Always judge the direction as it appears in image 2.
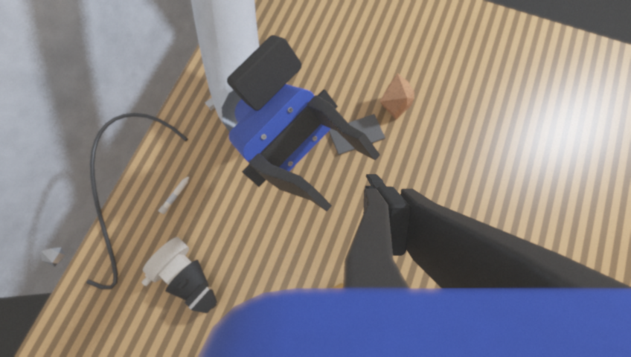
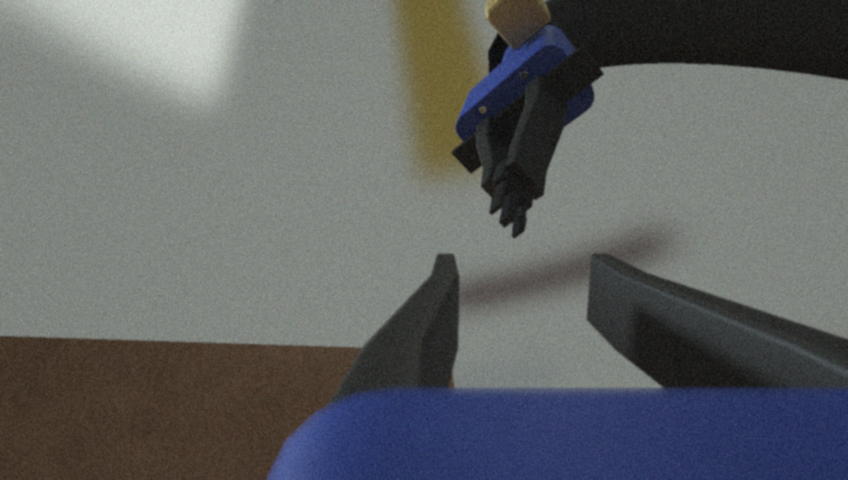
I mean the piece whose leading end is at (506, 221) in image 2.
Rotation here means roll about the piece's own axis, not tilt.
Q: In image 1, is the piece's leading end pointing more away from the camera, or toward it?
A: Away
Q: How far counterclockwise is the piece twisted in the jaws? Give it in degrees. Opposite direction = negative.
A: 3
